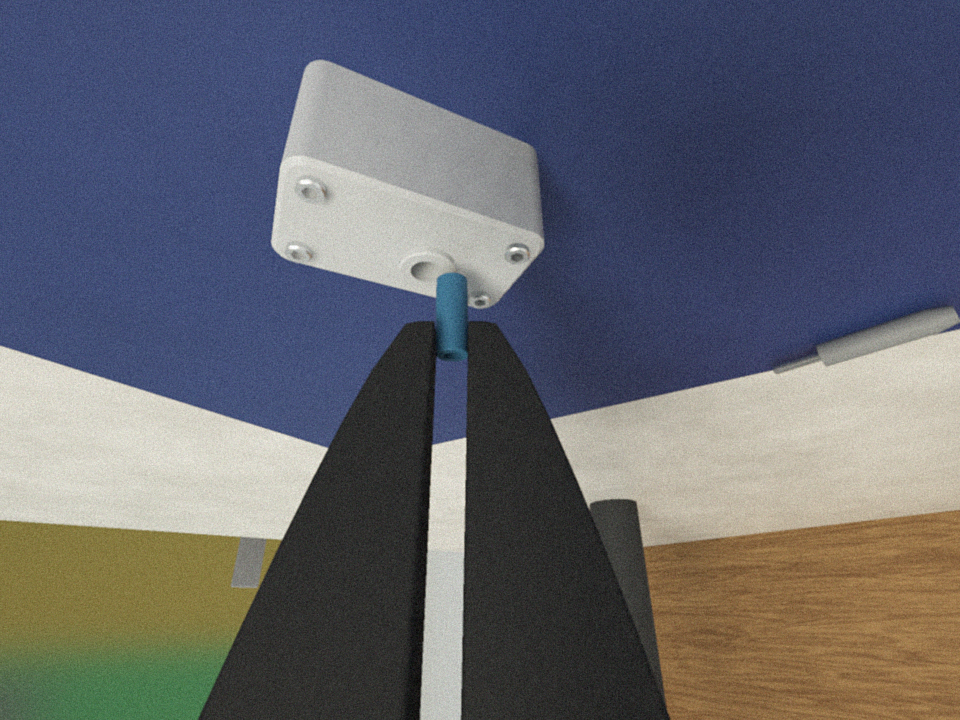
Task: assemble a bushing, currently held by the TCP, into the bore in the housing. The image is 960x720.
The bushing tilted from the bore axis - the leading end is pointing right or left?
left
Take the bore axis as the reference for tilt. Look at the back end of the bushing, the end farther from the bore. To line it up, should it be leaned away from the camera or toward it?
Toward it
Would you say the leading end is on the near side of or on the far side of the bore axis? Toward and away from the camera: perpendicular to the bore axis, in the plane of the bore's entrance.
near side
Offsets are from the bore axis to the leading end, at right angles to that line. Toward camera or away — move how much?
1.3 mm away from the camera.
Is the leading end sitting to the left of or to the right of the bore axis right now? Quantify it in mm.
5.4 mm right
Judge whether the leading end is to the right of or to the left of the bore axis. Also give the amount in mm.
5.4 mm right
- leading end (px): [451, 281]
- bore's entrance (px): [427, 272]
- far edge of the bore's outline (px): [427, 282]
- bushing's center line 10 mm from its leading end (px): [452, 322]
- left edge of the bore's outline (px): [410, 271]
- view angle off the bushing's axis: 59°
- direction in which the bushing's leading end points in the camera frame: [-0.03, -0.93, 0.35]
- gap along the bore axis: 3.0 mm
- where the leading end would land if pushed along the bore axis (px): [452, 269]
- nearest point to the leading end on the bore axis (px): [426, 283]
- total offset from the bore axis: 5.6 mm
